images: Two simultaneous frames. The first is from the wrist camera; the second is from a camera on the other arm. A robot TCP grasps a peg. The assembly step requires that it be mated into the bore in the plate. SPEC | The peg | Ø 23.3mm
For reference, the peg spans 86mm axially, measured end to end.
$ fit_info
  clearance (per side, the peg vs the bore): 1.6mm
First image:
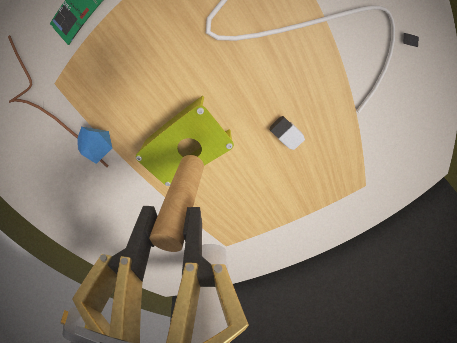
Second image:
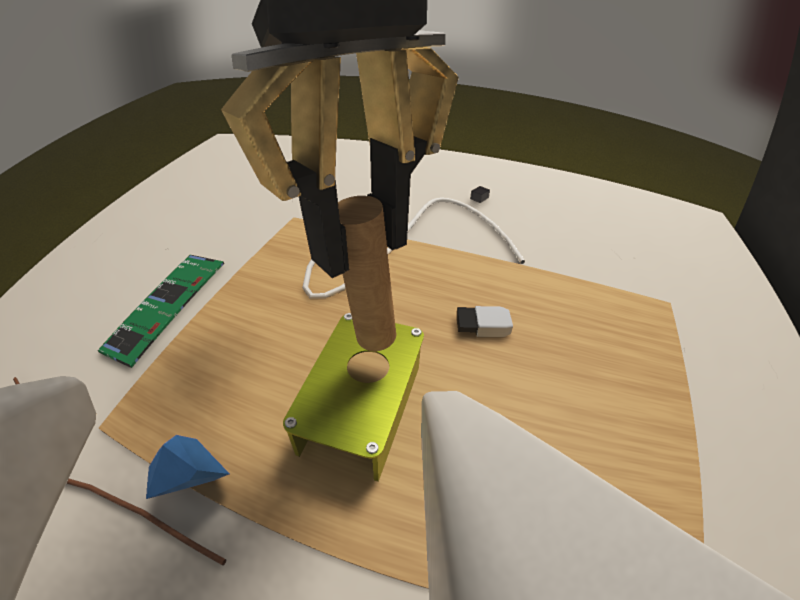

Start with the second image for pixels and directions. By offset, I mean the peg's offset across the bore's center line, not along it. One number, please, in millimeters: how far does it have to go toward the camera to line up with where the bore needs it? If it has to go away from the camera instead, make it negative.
+1.4 mm
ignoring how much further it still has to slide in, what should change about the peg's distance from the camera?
make it closer
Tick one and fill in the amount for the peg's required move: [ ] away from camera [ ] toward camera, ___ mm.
Toward camera, 1.4 mm
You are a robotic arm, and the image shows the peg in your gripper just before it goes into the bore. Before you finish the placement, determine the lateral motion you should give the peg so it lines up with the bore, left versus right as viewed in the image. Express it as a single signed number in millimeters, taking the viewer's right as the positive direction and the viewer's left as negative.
-5.6 mm
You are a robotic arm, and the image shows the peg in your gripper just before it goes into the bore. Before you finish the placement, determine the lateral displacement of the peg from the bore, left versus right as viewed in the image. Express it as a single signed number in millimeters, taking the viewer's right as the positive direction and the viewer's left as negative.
+5.6 mm
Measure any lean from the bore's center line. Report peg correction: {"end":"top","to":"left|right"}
{"end":"top","to":"right"}
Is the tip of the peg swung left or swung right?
It's swung right.
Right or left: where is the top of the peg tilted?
left
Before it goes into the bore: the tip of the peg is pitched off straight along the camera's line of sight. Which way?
Away from the lens
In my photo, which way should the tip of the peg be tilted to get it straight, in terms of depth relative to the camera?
Toward the camera
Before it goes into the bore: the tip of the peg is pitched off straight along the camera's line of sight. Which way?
Away from the lens
